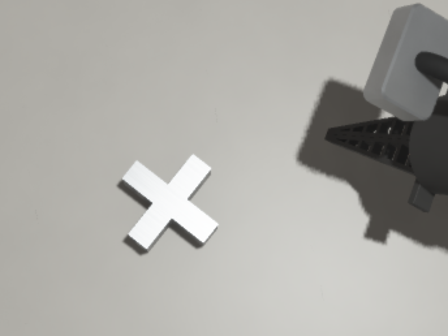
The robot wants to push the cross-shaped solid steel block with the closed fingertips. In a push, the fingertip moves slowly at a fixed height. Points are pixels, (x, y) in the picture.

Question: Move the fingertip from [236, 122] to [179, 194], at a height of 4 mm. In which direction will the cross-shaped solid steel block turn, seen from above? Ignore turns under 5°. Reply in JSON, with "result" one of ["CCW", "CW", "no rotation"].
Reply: {"result": "no rotation"}
